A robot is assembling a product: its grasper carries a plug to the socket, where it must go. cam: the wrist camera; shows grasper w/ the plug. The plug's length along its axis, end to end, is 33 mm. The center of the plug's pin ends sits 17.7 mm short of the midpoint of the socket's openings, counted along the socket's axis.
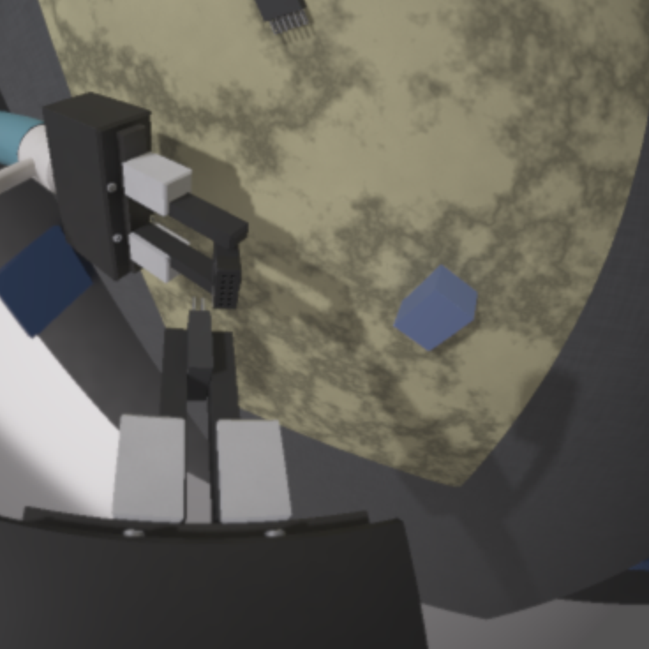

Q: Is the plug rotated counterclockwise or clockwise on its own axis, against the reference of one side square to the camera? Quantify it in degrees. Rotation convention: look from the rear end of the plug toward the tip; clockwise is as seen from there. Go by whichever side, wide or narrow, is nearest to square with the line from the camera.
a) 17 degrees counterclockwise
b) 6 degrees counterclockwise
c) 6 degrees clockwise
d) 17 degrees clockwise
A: c
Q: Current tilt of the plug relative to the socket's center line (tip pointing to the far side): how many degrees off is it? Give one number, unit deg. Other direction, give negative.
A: +2
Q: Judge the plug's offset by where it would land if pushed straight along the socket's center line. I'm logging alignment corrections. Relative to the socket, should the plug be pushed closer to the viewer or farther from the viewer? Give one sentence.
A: It should be pushed farther from the viewer.
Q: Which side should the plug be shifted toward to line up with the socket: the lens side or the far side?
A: the far side
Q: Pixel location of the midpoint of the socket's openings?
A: (226, 291)
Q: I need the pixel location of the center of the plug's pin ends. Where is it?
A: (196, 314)
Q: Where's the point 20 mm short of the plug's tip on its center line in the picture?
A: (197, 354)
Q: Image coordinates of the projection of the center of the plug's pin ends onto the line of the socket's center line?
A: (229, 322)
